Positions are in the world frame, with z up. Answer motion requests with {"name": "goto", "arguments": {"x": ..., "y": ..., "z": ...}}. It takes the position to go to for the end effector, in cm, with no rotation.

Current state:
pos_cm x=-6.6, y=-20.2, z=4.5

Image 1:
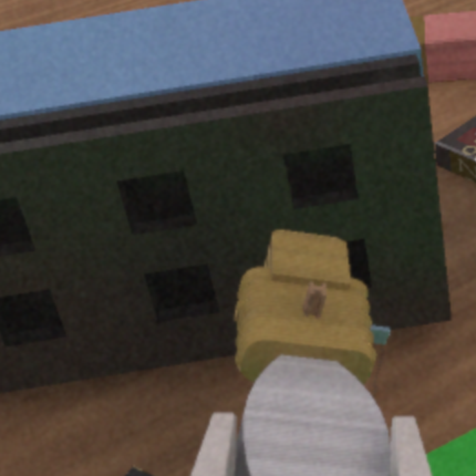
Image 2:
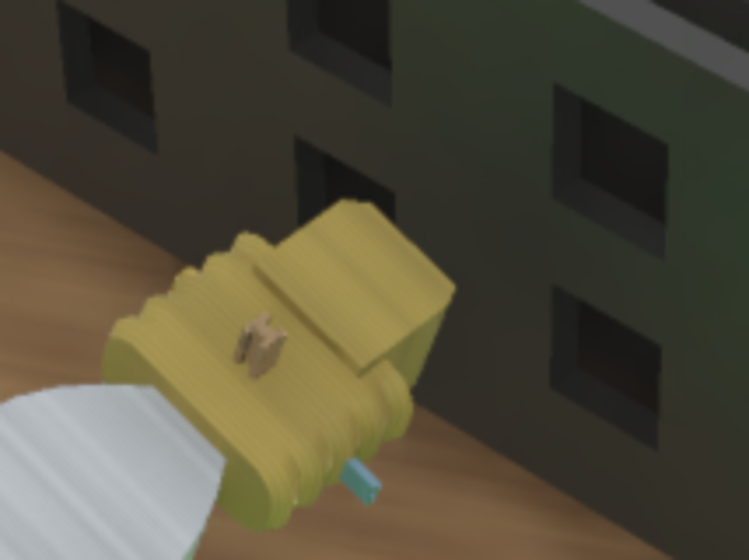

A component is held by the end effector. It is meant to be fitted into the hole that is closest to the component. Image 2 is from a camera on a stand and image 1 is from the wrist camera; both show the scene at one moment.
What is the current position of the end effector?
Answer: x=-6.6, y=-20.2, z=4.5
